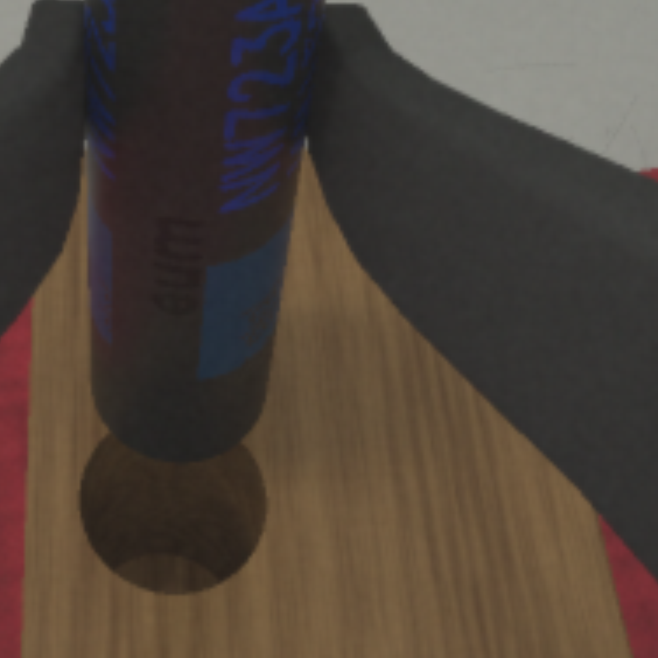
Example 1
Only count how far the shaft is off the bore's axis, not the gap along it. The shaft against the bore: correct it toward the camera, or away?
toward the camera
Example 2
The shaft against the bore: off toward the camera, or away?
away
